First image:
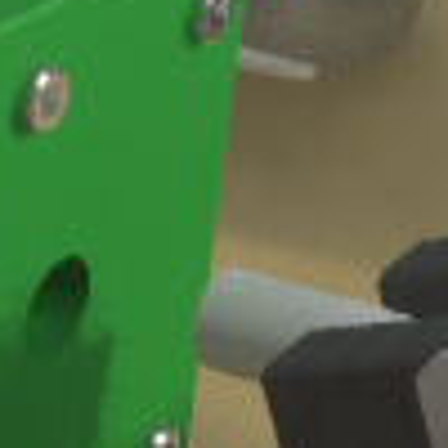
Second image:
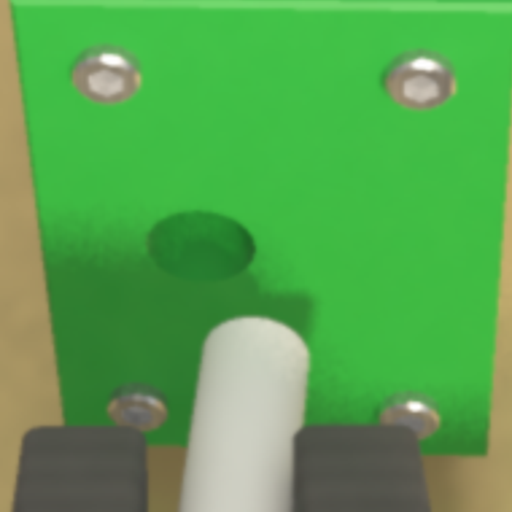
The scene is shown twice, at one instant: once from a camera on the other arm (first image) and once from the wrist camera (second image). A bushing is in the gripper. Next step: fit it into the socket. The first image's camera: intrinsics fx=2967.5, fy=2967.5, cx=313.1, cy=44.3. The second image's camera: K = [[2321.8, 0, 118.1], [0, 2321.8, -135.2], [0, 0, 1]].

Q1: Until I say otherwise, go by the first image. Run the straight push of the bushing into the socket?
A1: Not yet. Swing the bushing's rear end 5 degrees toward the bottom of the picture and 7 degrees to the far side, pivoting on its tip. Shift the bushing 3.3 mm toward the bottom of the picture and 2.5 mm to the near side. Then slide it straight in.
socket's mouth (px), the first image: (57, 308)
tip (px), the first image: (223, 318)
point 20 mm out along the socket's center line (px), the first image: (335, 424)
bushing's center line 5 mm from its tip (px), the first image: (291, 338)
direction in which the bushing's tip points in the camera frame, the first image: [-0.84, -0.19, 0.52]
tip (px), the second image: (256, 356)
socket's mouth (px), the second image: (200, 246)
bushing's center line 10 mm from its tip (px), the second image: (239, 484)
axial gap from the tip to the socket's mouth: 9.5 mm
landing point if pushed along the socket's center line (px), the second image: (261, 233)
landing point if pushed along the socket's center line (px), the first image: (95, 266)
